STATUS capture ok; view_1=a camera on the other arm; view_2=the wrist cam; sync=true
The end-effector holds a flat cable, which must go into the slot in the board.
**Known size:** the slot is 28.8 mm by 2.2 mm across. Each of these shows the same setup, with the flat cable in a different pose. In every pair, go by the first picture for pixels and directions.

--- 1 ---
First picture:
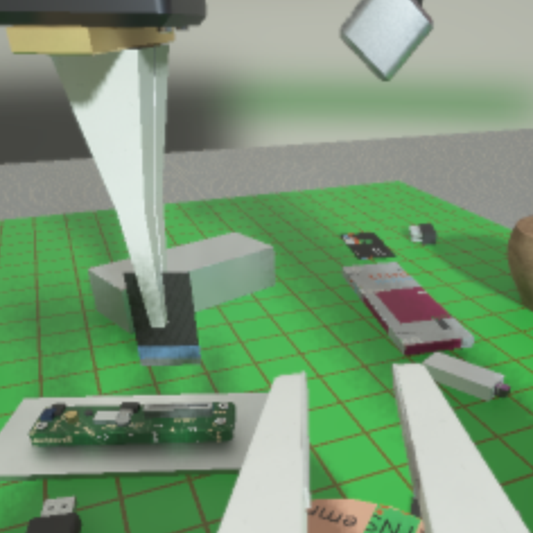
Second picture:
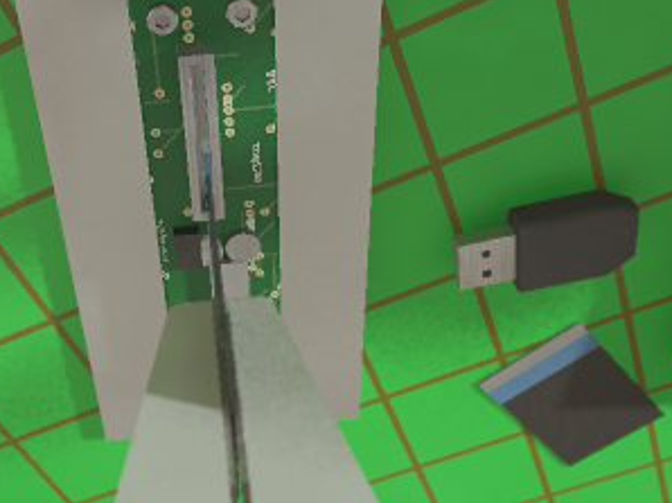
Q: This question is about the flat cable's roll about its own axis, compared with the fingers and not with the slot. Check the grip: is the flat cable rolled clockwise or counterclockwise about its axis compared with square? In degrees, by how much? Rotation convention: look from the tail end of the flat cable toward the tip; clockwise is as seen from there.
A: 0°
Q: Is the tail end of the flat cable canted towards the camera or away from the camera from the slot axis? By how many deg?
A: 0°
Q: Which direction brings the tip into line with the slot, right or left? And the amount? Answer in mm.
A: 0.0 mm
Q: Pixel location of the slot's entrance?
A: [178, 405]
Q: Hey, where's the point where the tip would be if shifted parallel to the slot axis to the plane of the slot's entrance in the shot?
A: [178, 405]

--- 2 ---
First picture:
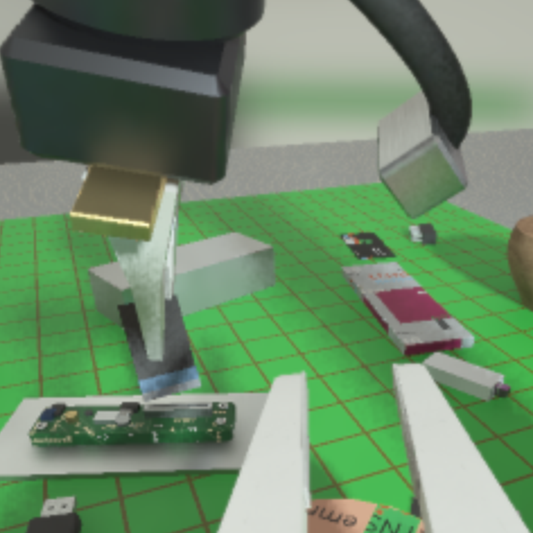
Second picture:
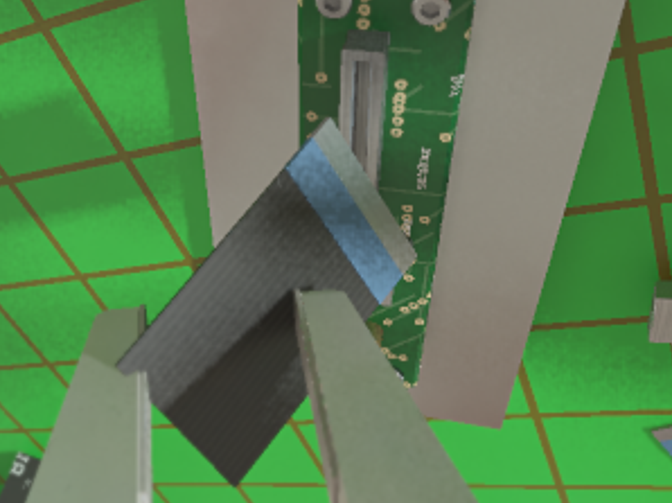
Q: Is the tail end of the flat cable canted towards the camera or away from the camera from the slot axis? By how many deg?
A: Away, 27°
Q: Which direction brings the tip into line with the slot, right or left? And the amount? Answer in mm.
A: Right, 1.2 mm
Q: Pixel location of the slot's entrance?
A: [178, 405]
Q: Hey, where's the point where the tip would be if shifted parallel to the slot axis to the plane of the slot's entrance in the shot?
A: [176, 410]

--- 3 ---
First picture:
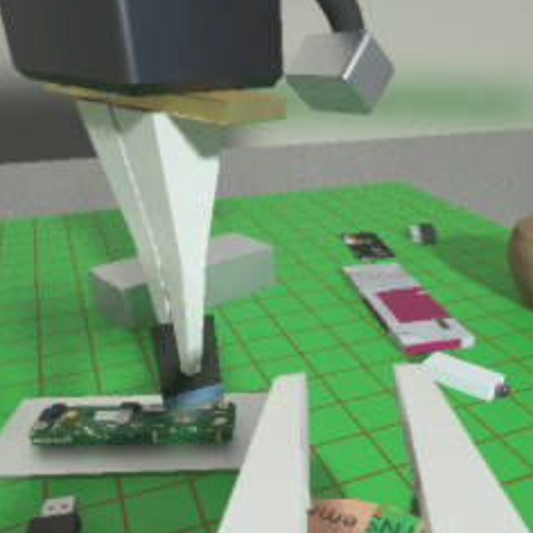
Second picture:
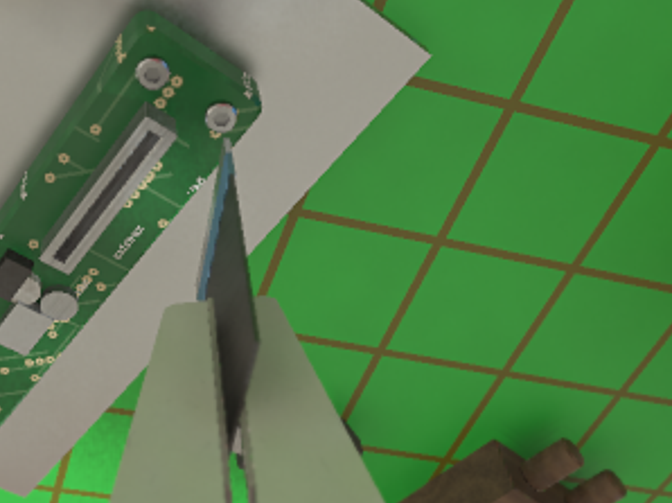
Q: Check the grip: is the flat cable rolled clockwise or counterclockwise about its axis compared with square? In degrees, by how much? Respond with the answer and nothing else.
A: Clockwise, 13°
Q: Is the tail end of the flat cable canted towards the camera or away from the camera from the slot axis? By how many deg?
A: 0°
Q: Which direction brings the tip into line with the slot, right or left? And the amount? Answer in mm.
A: Left, 7.4 mm
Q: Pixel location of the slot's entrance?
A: [178, 405]
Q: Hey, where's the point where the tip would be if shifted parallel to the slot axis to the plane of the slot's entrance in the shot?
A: [196, 420]

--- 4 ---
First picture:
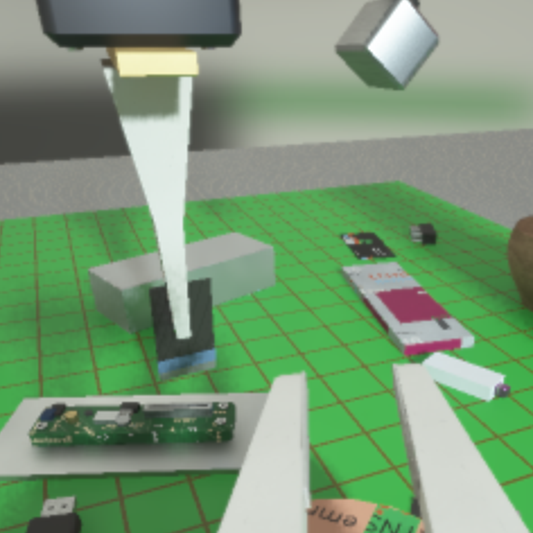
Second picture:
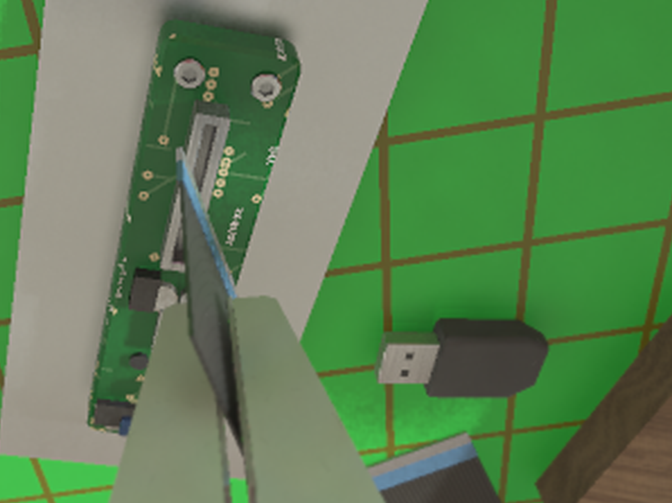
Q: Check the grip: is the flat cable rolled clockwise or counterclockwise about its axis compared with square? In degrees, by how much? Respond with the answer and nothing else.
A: Counterclockwise, 14°
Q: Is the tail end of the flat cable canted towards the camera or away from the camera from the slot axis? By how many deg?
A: 0°
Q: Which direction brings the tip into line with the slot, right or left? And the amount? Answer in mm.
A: Left, 7.0 mm
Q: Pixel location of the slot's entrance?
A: [178, 405]
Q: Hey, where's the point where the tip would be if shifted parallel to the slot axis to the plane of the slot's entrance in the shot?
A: [193, 405]
